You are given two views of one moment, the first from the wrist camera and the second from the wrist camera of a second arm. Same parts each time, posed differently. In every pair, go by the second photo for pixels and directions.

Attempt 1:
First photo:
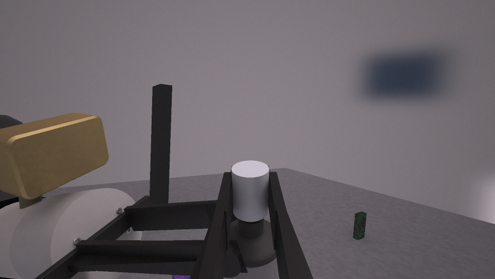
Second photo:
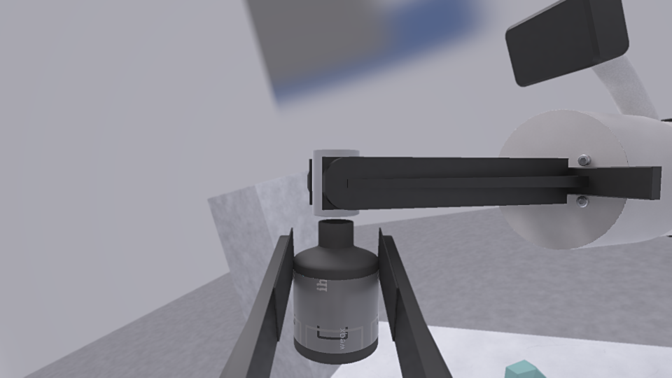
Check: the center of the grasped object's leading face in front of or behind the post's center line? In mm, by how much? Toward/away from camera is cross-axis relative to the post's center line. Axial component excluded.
0.0 mm
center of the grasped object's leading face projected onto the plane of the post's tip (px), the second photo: (335, 221)
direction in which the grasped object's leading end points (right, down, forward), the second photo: [0.00, 1.00, 0.05]

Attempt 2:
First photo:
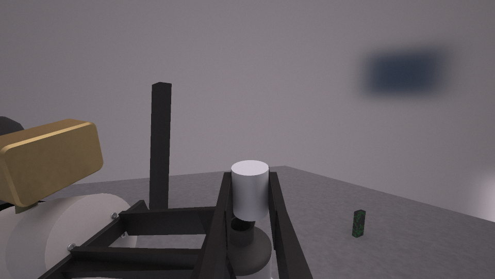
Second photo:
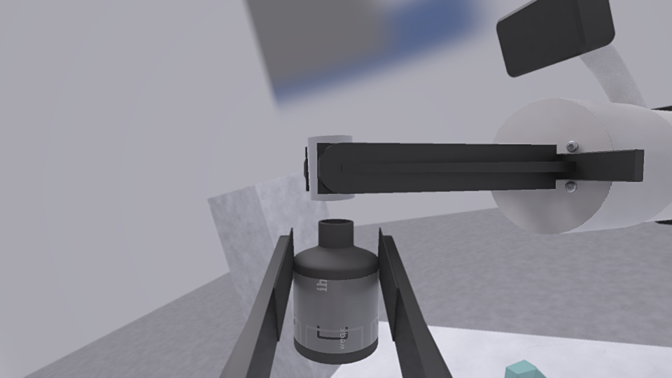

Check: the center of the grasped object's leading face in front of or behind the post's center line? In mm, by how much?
5.1 mm behind
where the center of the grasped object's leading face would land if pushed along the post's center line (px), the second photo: (332, 219)
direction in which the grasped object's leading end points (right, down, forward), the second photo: [0.05, 1.00, 0.08]

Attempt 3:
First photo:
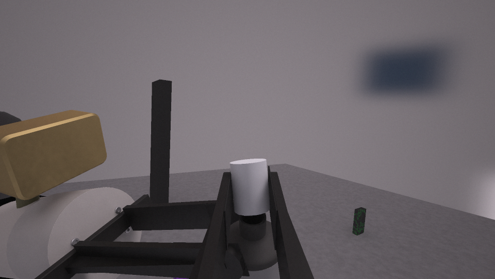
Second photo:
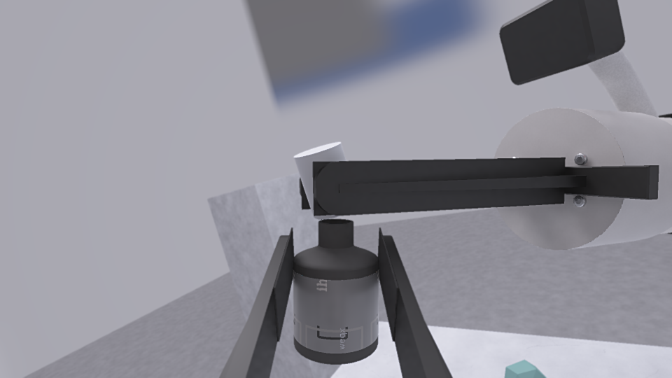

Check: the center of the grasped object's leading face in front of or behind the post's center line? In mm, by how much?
0.1 mm in front
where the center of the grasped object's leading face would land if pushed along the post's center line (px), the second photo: (336, 221)
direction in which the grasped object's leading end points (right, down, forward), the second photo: [0.29, 0.93, 0.23]

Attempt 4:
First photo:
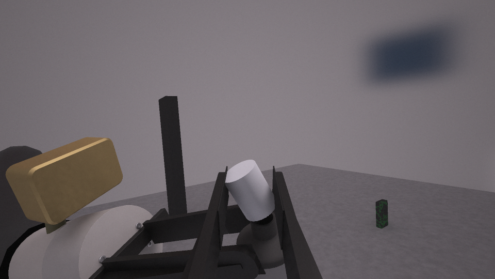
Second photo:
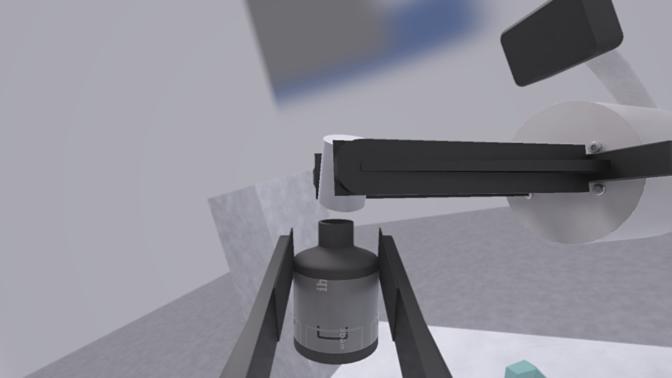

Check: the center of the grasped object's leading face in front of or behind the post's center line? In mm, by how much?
0.8 mm behind
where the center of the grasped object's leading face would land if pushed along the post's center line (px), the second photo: (341, 220)
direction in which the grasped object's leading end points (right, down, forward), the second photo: [-0.10, 0.92, 0.38]

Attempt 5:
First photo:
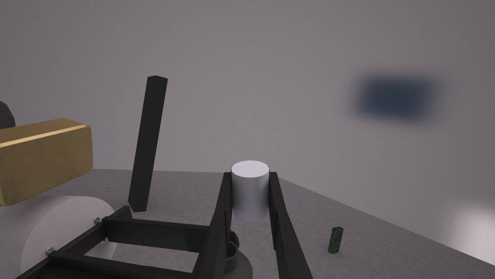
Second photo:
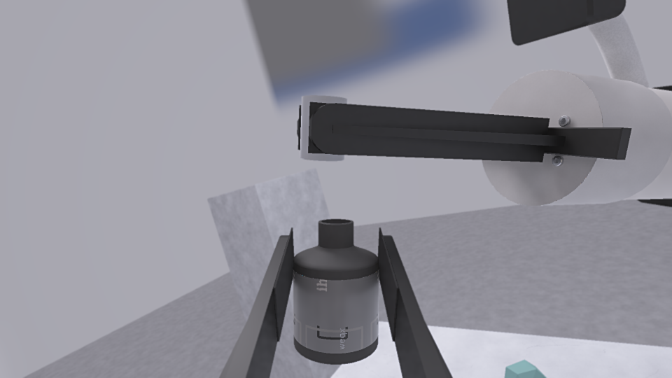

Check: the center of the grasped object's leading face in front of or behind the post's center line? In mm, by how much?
9.1 mm behind
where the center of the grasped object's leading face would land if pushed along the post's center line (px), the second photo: (322, 217)
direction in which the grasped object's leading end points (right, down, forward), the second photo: [-0.05, 0.98, 0.18]
